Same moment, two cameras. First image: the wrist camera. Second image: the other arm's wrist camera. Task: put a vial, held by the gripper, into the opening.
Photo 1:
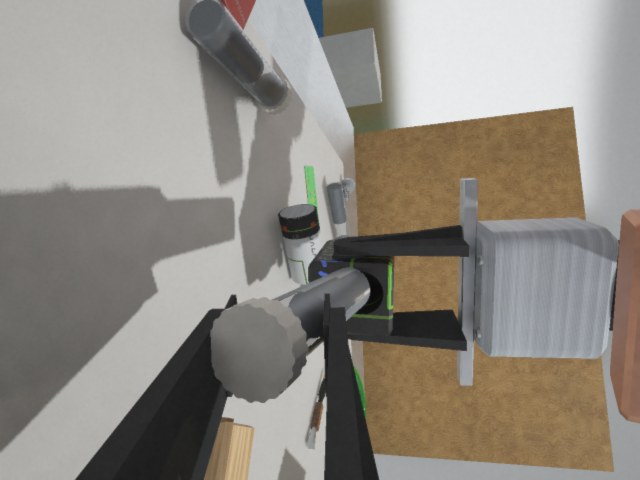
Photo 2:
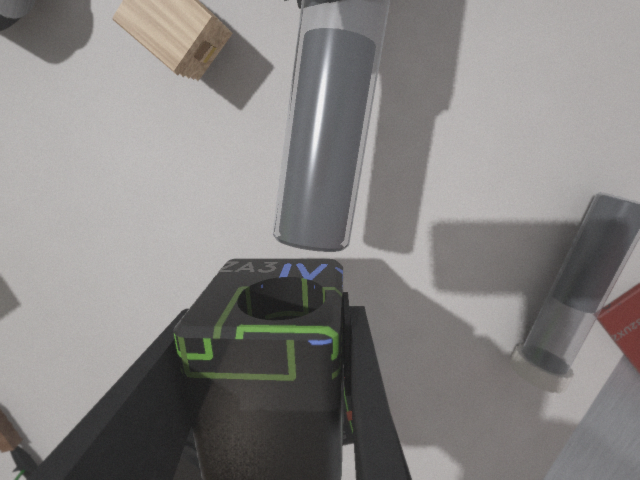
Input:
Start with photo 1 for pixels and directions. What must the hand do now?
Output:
Swing the vial's rear end 11.8° right and 6.7° away from the camera, pivoting on its tip. Shift the vial 5.0 mm right and 5.7 mm away from the camera. Then push it straight in.
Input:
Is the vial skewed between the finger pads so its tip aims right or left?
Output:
right
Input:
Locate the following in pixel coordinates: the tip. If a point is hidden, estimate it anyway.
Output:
[349, 288]
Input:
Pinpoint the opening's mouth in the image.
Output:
[360, 293]
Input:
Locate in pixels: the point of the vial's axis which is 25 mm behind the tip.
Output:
[329, 301]
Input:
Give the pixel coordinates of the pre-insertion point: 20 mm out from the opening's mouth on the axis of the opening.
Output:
[355, 311]
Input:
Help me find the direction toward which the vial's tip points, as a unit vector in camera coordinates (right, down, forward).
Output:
[0.35, -0.06, 0.93]
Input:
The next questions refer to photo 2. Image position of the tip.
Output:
[310, 242]
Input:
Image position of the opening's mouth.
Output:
[282, 296]
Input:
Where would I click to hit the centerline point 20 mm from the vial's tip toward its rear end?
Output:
[323, 154]
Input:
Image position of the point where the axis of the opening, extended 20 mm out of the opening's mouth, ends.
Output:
[276, 214]
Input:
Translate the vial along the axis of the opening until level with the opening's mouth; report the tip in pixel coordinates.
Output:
[312, 289]
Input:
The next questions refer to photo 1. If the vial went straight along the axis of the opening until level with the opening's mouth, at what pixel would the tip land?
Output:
[352, 278]
